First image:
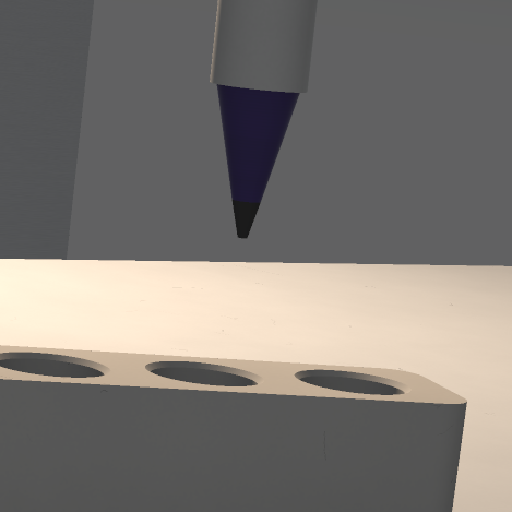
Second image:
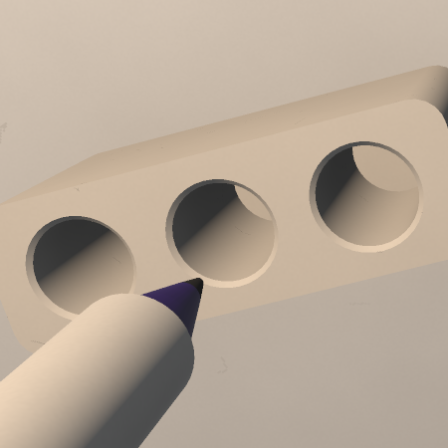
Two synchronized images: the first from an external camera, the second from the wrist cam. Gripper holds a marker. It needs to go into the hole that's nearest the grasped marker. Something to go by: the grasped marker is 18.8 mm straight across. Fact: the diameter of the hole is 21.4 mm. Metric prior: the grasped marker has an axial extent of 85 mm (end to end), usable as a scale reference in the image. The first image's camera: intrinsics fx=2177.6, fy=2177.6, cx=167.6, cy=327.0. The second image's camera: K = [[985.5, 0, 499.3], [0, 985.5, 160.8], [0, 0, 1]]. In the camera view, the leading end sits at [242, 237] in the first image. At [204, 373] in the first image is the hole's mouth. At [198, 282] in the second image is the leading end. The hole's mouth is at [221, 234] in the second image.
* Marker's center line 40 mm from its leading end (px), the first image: [264, 30]
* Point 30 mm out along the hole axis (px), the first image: [222, 222]
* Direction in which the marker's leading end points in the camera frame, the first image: [-0.10, 0.98, 0.17]
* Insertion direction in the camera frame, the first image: [-0.11, 0.98, 0.16]
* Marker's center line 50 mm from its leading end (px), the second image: [68, 419]
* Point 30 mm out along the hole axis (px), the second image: [170, 285]
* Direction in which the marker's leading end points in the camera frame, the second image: [0.04, -0.24, 0.97]
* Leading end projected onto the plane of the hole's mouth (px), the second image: [242, 236]
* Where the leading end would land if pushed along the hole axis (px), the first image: [225, 376]

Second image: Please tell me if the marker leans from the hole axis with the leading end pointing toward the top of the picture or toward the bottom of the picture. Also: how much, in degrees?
Up, 0.4°

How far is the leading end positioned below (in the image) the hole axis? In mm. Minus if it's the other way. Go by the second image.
0.4

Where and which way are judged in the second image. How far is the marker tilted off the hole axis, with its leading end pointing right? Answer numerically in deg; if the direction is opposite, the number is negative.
0.7
